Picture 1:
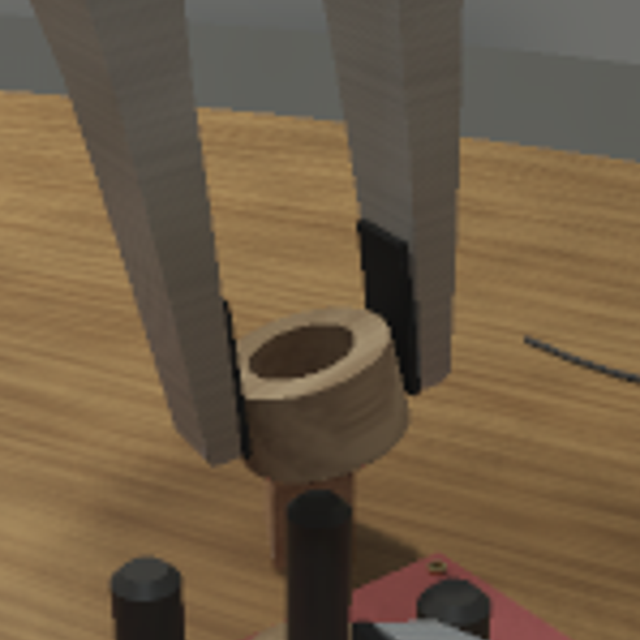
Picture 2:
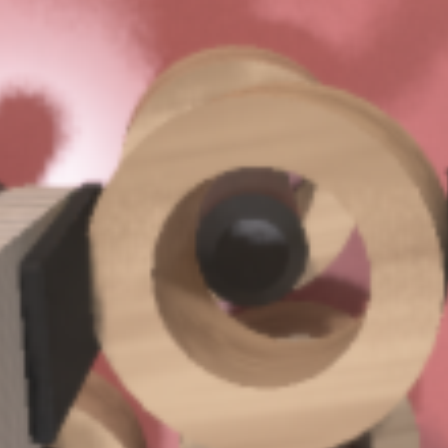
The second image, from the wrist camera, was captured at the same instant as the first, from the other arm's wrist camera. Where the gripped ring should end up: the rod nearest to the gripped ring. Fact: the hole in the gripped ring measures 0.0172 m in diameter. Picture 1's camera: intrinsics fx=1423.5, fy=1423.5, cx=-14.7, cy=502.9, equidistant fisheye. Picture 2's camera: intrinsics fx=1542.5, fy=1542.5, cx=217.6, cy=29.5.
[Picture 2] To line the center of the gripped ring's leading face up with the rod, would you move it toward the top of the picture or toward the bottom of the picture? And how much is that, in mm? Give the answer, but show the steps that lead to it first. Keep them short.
Leading end at [291, 242], rod at [251, 256]
Gap along the axis ≈ 9.4 mm
Pushed straight on, it lands at [284, 217]
Its miss has a component of 38.1 px toward the top of the picture
Scale that way ≈ 10.6 px/mm
Offset = 38.1 / 10.6 = 3.6 mm
Final answer: 3.6 mm down

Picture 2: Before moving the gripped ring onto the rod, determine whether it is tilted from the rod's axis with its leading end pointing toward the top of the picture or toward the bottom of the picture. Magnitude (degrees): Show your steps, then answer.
Leading end at [291, 242]
10 mm back along its center line: [271, 264]
If it were straight, that would be at [299, 273]
The difference has a component of 7.5 px toward the top of the picture
At about 12.24 px/mm, that's 7.5 / 12.24 = 0.6 mm
Its back end leans asin(0.6 / 10) = 3° that way, so its leading end points toward the bottom of the picture
Final answer: 3° down

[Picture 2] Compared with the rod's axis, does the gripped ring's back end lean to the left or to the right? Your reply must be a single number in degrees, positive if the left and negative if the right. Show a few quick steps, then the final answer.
Leading end at [291, 242]
10 mm back along its center line: [271, 264]
If it were straight, that would be at [299, 273]
The difference has a component of 28.1 px to the left
At about 12.51 px/mm, that's 28.1 / 12.51 = 2.2 mm
Its back end leans asin(2.2 / 10) = 13° that way, so its leading end points to the right
Final answer: 13
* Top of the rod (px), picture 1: [318, 499]
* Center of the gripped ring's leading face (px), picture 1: [325, 434]
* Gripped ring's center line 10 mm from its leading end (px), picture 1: [310, 380]
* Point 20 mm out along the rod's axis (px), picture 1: [316, 387]
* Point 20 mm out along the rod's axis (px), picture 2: [261, 319]
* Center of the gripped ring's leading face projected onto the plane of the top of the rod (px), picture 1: [325, 485]
